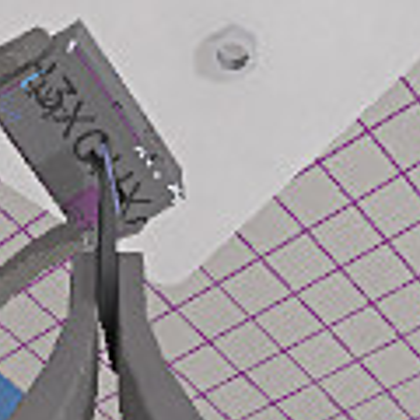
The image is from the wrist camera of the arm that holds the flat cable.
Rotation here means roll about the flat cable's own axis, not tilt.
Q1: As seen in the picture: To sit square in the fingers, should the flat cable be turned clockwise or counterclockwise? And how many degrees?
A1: 11° clockwise

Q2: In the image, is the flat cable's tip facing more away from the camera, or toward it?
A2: away

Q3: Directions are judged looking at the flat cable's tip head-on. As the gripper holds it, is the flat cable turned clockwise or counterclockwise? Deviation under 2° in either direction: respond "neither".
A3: clockwise
